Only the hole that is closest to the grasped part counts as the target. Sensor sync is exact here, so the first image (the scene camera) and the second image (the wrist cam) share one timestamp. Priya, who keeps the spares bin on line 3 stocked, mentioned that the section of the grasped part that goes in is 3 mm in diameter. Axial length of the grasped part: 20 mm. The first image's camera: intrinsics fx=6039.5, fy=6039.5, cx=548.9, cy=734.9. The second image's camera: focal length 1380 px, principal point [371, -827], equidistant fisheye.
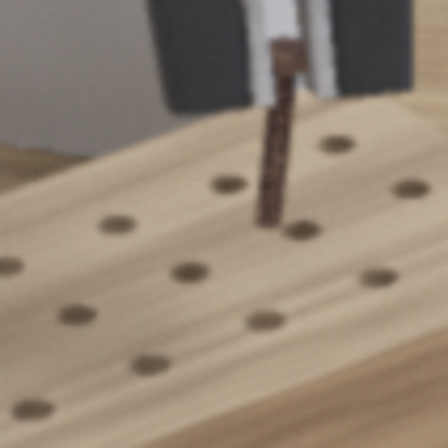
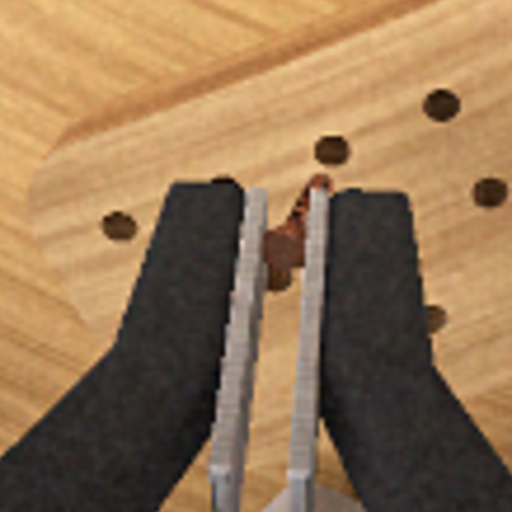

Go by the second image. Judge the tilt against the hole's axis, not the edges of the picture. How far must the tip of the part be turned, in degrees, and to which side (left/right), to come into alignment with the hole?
8 degrees, left

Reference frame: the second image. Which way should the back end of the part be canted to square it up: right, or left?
It should be canted right.

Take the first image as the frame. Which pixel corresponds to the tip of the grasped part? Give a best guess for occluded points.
[268, 223]

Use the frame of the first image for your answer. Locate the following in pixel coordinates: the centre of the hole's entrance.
[264, 321]

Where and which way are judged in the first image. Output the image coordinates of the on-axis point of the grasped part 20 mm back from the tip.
[287, 46]

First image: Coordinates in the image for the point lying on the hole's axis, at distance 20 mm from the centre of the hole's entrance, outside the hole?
[255, 147]

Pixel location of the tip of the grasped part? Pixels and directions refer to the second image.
[321, 184]

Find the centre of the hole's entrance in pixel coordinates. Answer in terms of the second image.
[332, 151]

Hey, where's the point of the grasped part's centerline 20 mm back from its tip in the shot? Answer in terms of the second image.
[283, 252]

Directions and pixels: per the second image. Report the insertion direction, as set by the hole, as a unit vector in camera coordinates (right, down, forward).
[0.01, 0.33, 0.94]

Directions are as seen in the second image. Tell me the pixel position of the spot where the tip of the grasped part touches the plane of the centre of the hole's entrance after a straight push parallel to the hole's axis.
[325, 150]

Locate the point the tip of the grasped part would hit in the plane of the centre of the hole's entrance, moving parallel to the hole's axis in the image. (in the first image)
[273, 320]

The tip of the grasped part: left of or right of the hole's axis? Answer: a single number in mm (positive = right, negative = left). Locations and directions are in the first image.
0.9
